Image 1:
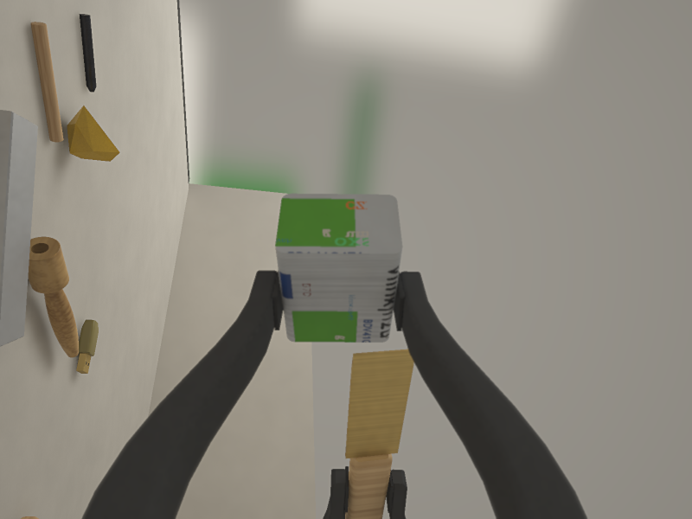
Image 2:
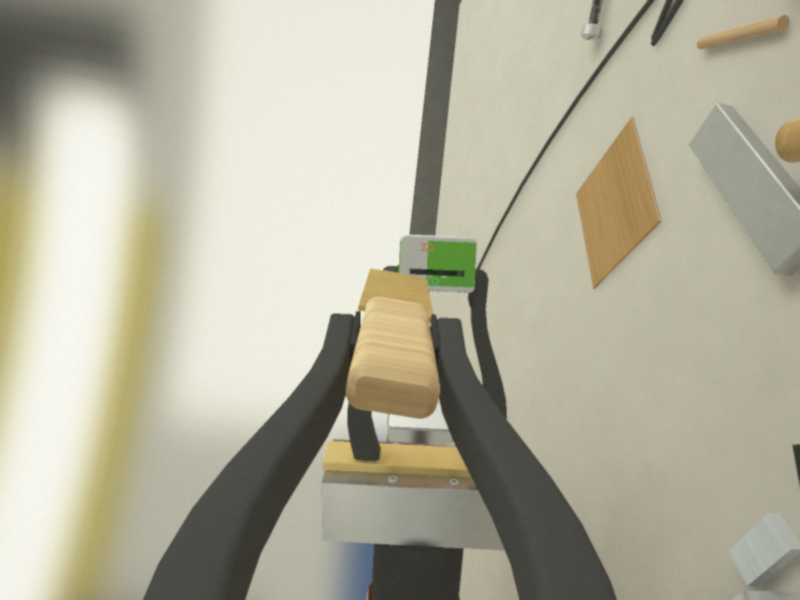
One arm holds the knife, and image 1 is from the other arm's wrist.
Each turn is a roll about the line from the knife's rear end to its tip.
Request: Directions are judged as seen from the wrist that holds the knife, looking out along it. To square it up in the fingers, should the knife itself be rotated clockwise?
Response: no
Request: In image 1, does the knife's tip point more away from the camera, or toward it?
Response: toward
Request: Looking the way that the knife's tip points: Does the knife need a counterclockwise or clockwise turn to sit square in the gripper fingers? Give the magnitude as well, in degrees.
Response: 8° counterclockwise
